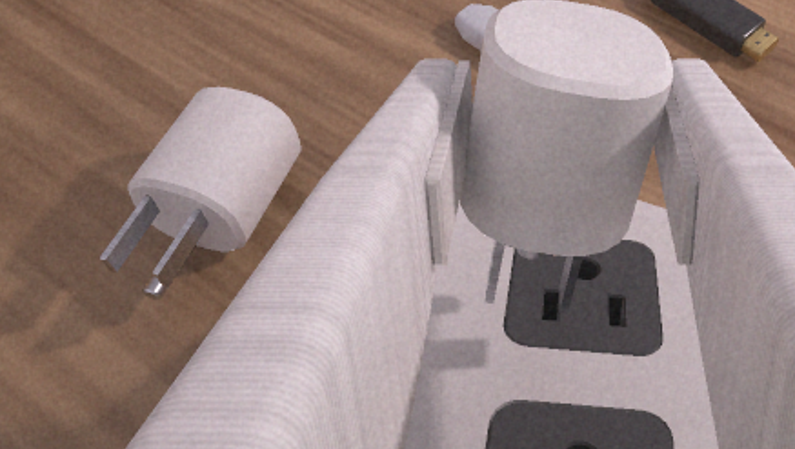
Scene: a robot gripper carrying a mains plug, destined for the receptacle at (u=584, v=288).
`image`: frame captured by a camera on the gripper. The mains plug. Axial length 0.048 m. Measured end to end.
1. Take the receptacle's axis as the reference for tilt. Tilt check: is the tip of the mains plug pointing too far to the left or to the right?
left
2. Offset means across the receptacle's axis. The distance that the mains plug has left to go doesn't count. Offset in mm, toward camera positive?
11.9 mm
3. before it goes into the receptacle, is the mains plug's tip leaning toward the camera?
no
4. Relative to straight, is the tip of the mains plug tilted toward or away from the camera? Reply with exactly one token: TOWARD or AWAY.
AWAY
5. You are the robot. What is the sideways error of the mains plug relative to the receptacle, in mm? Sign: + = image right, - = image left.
-10.7 mm
